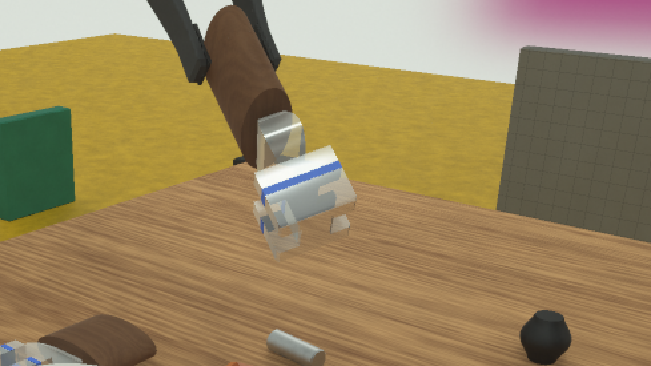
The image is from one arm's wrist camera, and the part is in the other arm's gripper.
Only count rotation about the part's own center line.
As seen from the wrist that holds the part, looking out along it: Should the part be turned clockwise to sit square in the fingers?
No
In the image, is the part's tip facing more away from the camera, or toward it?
Toward
